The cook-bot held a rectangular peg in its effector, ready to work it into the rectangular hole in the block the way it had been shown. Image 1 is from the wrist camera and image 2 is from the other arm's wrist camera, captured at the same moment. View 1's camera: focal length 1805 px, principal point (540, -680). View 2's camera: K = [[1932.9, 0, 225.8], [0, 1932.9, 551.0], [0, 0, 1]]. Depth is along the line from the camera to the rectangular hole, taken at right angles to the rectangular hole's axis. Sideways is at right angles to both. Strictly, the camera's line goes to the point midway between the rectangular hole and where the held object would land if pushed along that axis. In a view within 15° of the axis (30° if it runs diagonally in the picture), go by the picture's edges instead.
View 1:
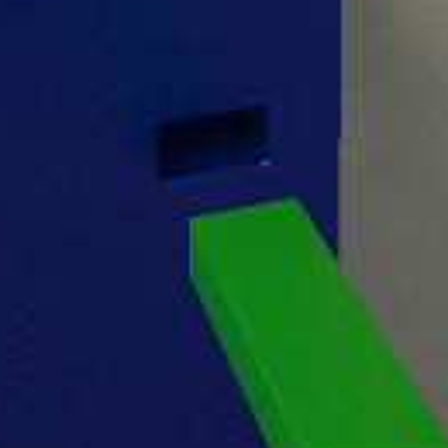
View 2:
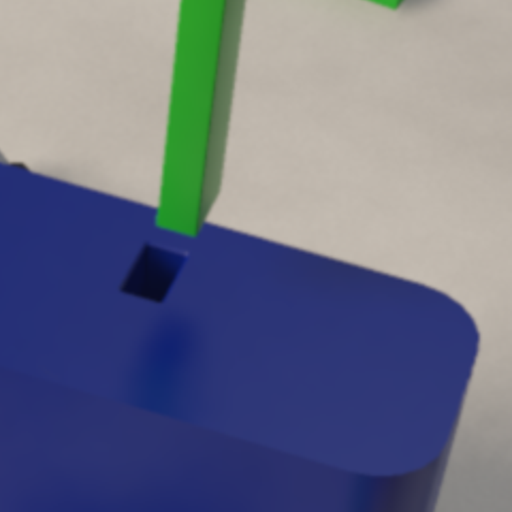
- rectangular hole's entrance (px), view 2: (154, 271)
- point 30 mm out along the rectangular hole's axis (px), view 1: (323, 336)
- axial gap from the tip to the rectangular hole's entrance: 10 mm
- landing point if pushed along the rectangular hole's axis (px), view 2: (180, 279)
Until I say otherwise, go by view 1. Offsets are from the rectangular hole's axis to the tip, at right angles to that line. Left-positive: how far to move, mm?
-1 mm
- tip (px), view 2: (188, 207)
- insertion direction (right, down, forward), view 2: [-0.11, 0.67, 0.74]
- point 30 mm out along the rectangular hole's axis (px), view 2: (180, 27)
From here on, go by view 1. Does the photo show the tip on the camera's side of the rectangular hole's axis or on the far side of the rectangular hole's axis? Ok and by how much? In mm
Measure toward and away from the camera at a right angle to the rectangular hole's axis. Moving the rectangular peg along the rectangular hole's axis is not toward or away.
3 mm to the far side
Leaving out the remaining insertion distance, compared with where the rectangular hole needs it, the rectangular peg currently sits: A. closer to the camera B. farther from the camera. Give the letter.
B
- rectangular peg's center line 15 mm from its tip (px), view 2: (203, 84)
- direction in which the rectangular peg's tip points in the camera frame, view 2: [-0.11, 0.67, 0.74]
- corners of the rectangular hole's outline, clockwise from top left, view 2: (147, 242), (187, 253), (161, 302), (120, 290)
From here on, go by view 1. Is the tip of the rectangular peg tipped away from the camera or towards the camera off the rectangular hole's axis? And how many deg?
0 degrees
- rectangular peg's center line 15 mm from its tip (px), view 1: (299, 338)
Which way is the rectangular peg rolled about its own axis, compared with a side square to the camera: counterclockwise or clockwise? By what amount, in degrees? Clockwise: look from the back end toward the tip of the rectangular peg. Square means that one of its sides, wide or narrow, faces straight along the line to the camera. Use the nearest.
26 degrees clockwise
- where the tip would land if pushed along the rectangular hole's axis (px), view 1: (214, 181)
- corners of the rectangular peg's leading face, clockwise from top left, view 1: (189, 218), (297, 196), (297, 253), (189, 276)
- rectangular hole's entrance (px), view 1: (214, 144)
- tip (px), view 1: (244, 236)
